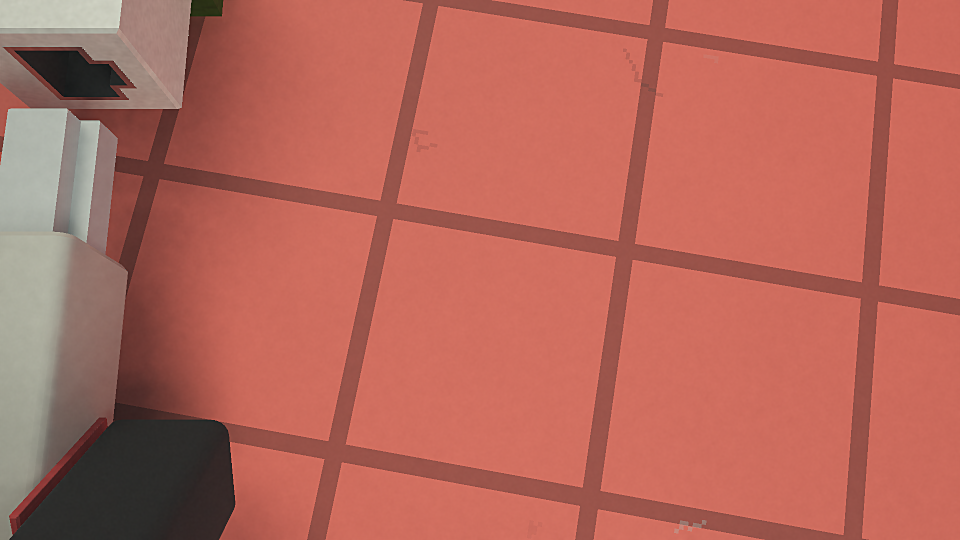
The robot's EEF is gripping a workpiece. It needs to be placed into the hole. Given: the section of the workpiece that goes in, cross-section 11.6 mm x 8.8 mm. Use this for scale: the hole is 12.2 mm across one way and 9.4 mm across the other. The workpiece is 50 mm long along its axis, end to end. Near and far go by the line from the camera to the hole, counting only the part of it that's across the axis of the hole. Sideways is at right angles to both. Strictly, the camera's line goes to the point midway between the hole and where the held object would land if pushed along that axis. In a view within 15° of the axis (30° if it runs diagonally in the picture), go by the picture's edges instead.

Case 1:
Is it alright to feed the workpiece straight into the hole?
Yes. It's lined up and straight, so guide it straight in.
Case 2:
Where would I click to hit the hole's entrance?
(70, 74)
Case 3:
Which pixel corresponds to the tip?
(62, 128)
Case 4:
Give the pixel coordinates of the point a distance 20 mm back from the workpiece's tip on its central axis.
(41, 294)
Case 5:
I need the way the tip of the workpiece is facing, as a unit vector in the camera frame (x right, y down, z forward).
[0.00, -0.97, 0.24]
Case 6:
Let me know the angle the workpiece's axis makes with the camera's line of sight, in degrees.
69
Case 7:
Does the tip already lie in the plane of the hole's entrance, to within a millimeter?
no
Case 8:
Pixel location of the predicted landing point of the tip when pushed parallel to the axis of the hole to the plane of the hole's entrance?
(69, 73)
